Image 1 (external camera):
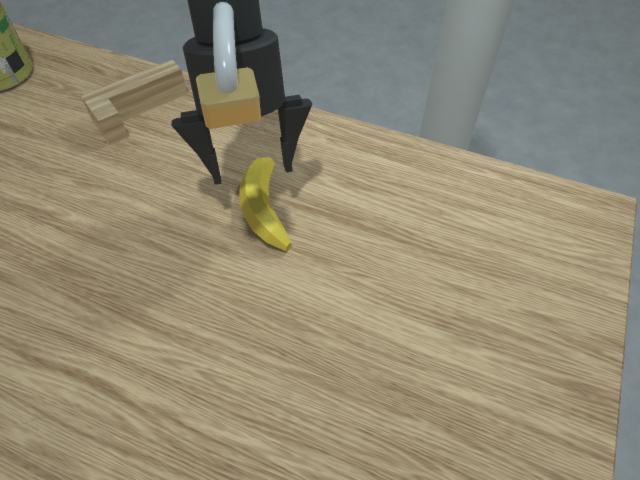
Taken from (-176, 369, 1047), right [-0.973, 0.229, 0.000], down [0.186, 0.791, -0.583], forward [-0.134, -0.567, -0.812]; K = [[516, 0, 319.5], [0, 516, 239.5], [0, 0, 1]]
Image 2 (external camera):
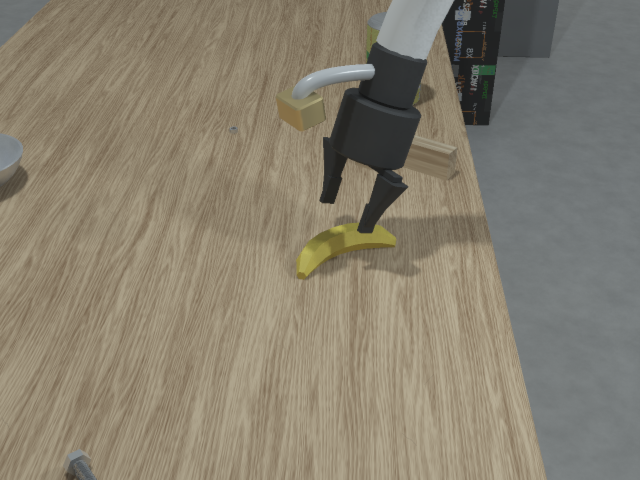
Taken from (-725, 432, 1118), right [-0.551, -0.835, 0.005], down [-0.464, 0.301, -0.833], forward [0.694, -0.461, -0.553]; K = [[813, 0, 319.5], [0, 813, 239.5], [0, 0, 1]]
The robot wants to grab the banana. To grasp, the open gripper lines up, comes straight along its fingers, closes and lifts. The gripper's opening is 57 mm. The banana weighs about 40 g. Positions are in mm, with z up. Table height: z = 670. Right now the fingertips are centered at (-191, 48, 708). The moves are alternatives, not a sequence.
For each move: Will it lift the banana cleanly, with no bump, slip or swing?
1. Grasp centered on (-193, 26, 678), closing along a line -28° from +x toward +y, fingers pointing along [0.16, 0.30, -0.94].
Yes
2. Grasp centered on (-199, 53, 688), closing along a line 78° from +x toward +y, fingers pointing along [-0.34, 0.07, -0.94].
No
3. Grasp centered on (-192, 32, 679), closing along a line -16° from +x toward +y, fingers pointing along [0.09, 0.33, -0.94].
Yes
